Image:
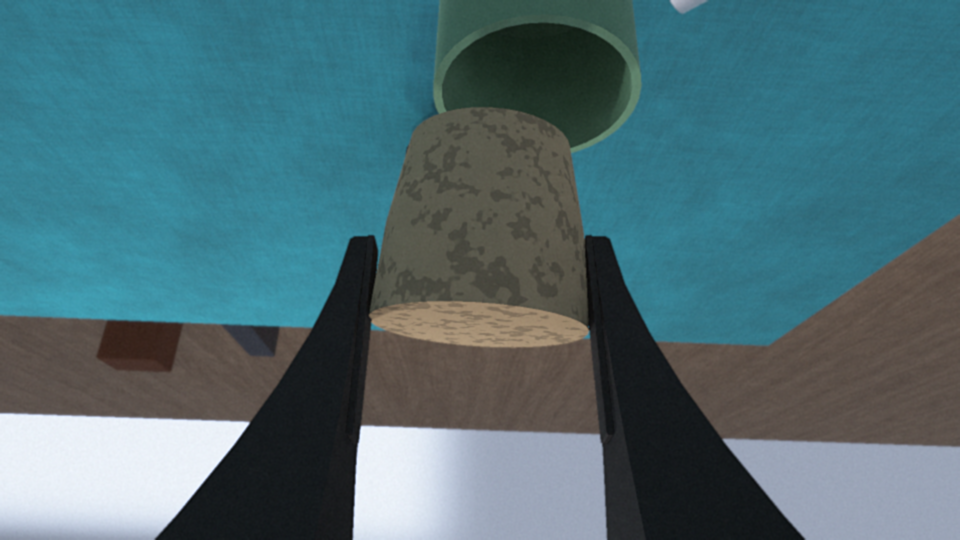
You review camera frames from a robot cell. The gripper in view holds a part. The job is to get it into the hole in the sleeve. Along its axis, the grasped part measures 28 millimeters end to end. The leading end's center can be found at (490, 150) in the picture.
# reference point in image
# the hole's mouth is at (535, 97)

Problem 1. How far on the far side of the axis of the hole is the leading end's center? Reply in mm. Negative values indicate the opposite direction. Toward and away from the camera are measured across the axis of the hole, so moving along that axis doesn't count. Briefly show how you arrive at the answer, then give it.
Leading end at (490, 150), hole at (535, 97)
Gap along the axis ≈ 9.0 mm
Pushed straight in, it lands at (491, 104)
Its miss has a component of 7.2 px away from the camera
Scale that way ≈ 4.22 px/mm
Offset = 7.2 / 4.22 = 1.7 mm
Answer: 1.7
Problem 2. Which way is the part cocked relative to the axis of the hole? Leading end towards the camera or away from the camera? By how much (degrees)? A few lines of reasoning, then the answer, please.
If it were straight, the part would be seen about 53° from end-on
It's seen about 62° from end-on
Its rear end leans 62 - 53 = 9° away from the camera, so its leading end points towards the camera
Answer: Towards, 9°
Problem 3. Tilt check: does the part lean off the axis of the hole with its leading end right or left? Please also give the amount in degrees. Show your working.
Leading end at (490, 150)
20 mm back along its center line: (481, 272)
If it were straight, that would be at (487, 264)
The difference has a component of 6.5 px left
At about 6.9 px/mm, that's 6.5 / 6.9 = 0.9 mm
Its rear end leans asin(0.9 / 20) = 3° that way, so its leading end points right
Answer: Right, 3°
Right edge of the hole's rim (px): (630, 95)
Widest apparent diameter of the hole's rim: 190 px
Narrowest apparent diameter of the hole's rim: 130 px
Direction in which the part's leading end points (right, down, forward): [0.06, -0.96, 0.28]
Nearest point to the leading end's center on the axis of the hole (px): (536, 142)
